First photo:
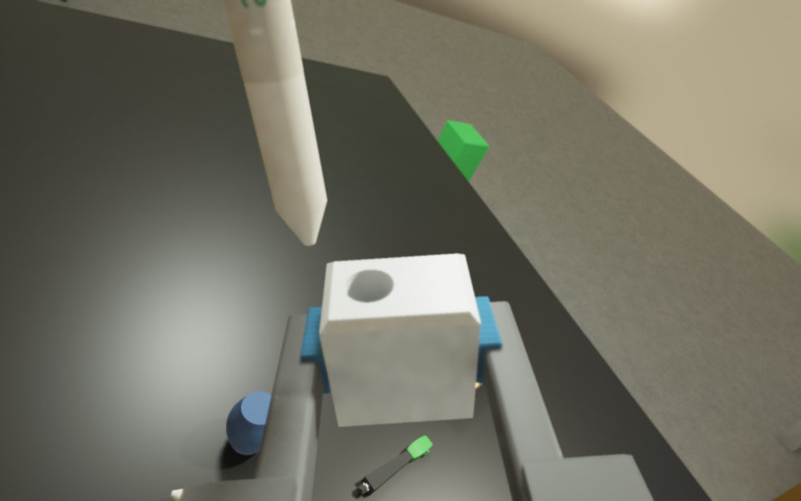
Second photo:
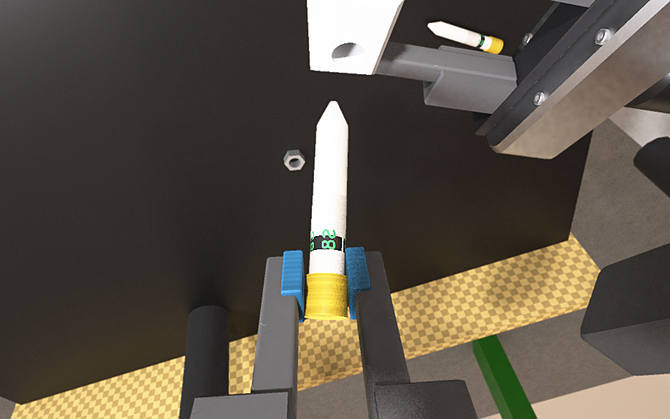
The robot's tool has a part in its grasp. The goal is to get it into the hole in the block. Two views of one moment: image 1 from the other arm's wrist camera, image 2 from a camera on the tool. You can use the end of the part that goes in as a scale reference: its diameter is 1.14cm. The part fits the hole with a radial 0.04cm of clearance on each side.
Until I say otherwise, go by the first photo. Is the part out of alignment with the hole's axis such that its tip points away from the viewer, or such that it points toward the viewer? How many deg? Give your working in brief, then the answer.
Tip at (309, 242)
30 mm back along its center line: (282, 116)
If it were straight, that would be at (285, 120)
The difference has a component of 5.5 px away from the viewer
At about 2.01 px/mm, that's 5.5 / 2.01 = 2.7 mm
Its rear end leans asin(2.7 / 30) = 5° that way, so its tip points toward the viewer
So: 5° toward

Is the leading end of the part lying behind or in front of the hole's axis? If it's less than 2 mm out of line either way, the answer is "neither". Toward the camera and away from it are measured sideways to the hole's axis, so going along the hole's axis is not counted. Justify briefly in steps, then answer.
The first photo: tip at (309, 242), hole at (369, 285)
The second photo: tip at (333, 103), hole at (348, 55)
Let g be the gap along the axis, d the offset away from the first photo's camera, and s the offset to the right in the first photo
s ≈ -12.4 mm
In the first photo it looks 11.5 mm out along the axis: 0.75 g + 0.66 d + 0.05 s = 11.5
In the second photo it looks -7.1 mm across the axis (right is positive): -0.99 d + 0.13 s = -7.1
Solving: g = 11.3 mm, d = 5.5 mm
So: behind

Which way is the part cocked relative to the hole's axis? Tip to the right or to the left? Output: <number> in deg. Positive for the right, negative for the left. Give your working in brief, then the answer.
Tip at (309, 242)
30 mm back along its center line: (282, 116)
If it were straight, that would be at (285, 120)
The difference has a component of 3.8 px to the left
At about 5.13 px/mm, that's 3.8 / 5.13 = 0.7 mm
Its rear end leans asin(0.7 / 30) = 1° that way, so its tip points to the right
So: 1

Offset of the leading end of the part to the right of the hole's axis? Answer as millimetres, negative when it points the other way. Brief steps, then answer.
Tip at (309, 242), hole at (369, 285)
Gap along the axis ≈ 11.2 mm
Pushed straight in, it lands at (316, 278)
Its miss has a component of 51.2 px to the left
Scale that way ≈ 4.14 px/mm
Offset = 51.2 / 4.14 = 12.4 mm
So: -12.4

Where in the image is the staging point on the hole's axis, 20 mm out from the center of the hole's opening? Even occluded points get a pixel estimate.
(361, 216)

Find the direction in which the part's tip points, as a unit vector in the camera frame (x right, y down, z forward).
[0.08, 0.83, 0.55]

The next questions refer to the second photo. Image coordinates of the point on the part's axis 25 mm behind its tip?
(331, 164)

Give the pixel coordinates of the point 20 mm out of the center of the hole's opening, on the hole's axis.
(352, 102)

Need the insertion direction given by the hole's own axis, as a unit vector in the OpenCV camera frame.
[-0.06, -0.93, 0.36]

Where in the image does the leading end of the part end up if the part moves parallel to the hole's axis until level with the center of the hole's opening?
(331, 78)
